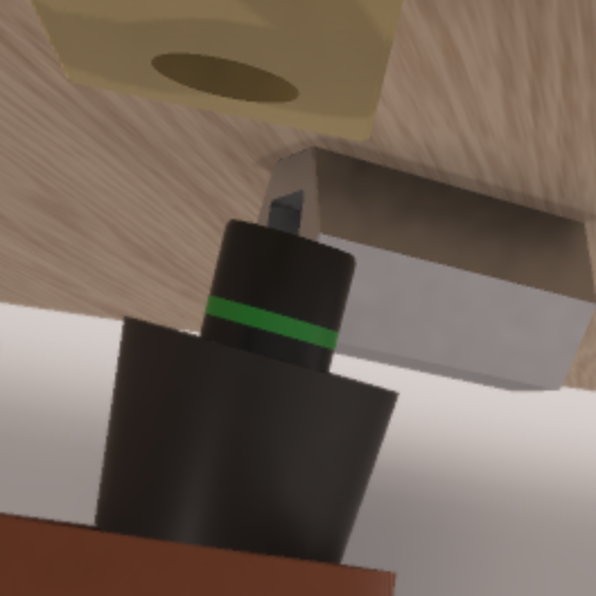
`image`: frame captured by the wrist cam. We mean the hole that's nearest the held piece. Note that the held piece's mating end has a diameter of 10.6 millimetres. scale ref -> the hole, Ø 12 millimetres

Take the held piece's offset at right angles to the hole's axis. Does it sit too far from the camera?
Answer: No.

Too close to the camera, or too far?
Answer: Too close.

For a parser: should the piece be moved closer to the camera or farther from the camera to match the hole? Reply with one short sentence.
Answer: It should be moved farther from the camera.

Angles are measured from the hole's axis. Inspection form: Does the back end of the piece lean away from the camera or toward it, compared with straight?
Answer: The back end leans 6.2° away from the camera.

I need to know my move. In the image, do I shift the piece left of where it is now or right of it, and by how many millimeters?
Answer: Left of it, 6.9 mm

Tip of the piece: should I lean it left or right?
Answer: Left.

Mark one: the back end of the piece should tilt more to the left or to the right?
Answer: right
